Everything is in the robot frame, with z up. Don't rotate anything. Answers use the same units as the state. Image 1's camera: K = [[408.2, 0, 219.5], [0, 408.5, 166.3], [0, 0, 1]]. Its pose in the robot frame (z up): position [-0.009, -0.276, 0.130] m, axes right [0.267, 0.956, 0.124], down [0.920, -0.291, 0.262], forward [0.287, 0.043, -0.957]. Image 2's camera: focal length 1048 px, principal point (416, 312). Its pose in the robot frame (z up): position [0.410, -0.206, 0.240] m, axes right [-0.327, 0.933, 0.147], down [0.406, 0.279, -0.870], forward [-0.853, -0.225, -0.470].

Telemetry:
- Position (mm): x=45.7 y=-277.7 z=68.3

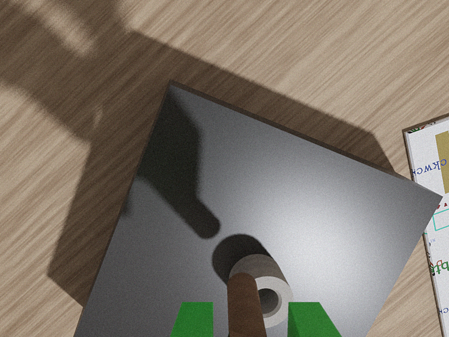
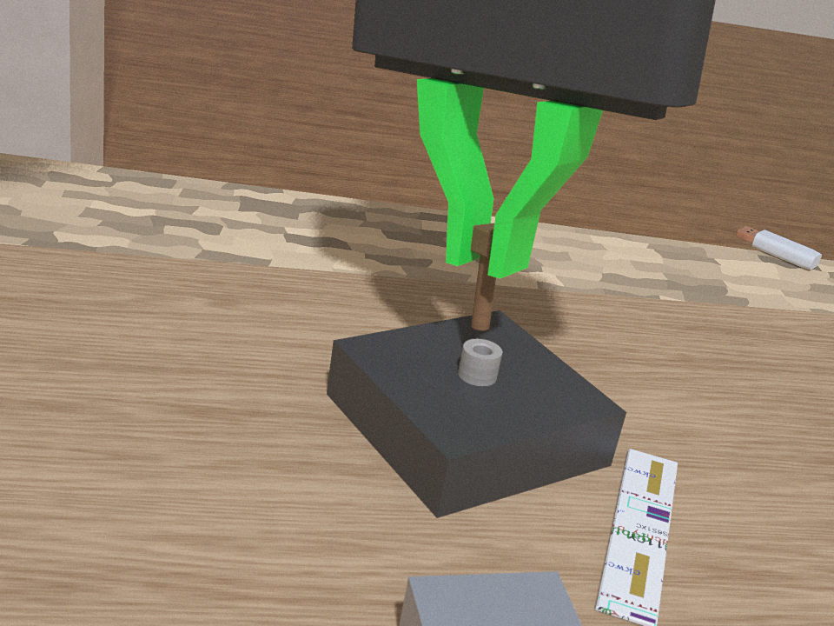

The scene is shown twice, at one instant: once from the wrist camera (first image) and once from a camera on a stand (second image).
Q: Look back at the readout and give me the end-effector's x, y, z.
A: x=45.7 y=-277.7 z=68.3
